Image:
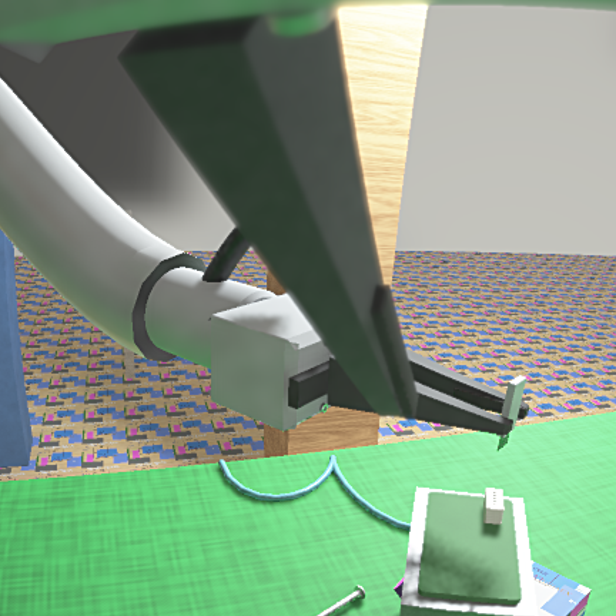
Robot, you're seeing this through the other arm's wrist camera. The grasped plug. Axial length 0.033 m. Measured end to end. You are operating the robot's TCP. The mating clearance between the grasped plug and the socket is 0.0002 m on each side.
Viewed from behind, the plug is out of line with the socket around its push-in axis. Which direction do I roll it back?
Counterclockwise
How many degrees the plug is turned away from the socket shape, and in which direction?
25° clockwise
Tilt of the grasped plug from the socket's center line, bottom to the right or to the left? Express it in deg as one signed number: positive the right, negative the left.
-4
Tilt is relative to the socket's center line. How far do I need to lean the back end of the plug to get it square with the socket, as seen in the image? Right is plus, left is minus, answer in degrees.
-4°
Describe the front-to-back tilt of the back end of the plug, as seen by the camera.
Leaning away from the camera
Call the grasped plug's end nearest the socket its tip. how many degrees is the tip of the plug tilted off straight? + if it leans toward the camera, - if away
+4°
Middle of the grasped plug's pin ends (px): (502, 447)
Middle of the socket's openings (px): (494, 498)
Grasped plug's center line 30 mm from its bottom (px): (516, 386)
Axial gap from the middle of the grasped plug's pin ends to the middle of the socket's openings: 25.7 mm
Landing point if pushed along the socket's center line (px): (494, 494)
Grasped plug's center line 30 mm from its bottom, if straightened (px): (511, 387)
